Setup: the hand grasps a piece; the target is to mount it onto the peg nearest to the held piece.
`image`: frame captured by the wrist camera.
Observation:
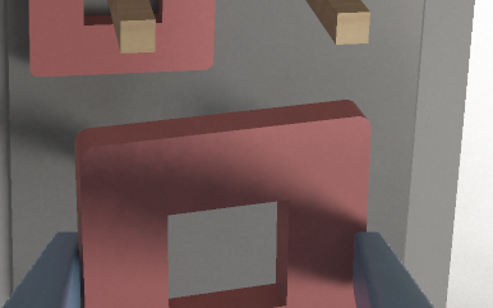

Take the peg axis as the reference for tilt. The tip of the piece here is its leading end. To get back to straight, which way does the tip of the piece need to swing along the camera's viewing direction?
Away from the camera
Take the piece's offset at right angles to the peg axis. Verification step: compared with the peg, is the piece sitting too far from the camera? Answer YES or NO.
YES
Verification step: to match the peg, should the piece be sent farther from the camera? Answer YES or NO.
NO
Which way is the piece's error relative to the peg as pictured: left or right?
Right
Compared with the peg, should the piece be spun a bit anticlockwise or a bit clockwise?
clockwise
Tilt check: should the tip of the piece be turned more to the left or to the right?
right
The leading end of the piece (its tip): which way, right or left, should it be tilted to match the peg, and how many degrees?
Right, 4°
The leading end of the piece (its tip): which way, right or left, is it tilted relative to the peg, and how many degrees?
Left, 4°
